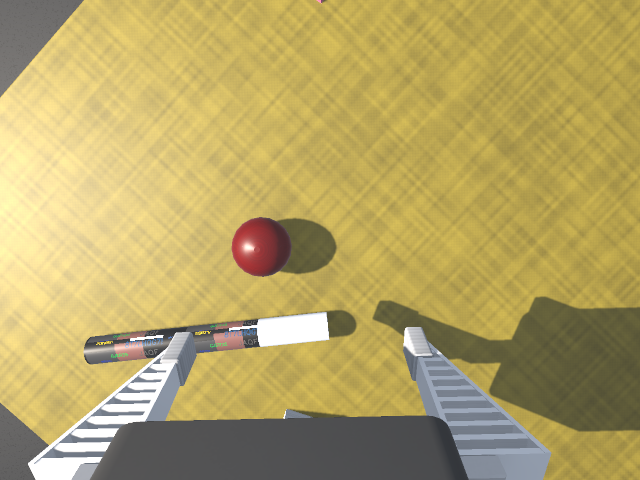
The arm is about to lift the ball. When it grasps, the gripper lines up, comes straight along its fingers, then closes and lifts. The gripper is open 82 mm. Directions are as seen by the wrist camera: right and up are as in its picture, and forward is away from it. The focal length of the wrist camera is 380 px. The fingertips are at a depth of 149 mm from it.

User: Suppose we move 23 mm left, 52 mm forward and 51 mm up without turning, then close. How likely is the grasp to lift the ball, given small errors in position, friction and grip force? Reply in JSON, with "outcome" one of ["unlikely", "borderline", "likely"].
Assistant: {"outcome": "unlikely"}

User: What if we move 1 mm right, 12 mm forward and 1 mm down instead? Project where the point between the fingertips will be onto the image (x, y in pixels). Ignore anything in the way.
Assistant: (303, 335)

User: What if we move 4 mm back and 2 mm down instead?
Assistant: (298, 350)

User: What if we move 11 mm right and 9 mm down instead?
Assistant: (326, 364)

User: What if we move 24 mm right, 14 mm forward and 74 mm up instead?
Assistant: (356, 160)
